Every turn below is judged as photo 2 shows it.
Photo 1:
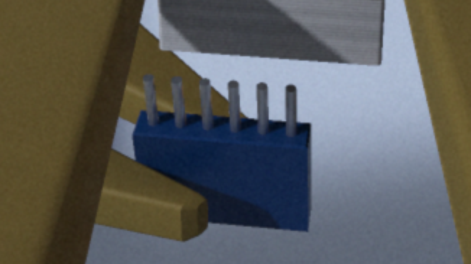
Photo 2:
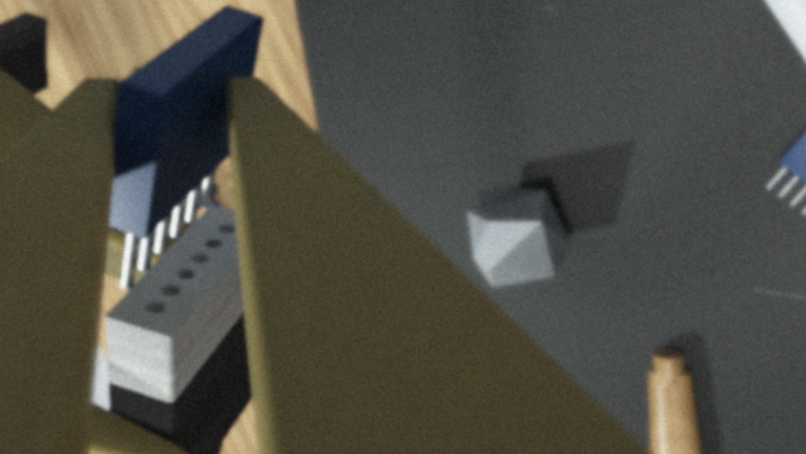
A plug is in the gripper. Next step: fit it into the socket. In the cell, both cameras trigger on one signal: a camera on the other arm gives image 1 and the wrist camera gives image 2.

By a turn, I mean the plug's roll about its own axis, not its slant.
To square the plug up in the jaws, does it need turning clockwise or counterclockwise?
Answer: counterclockwise
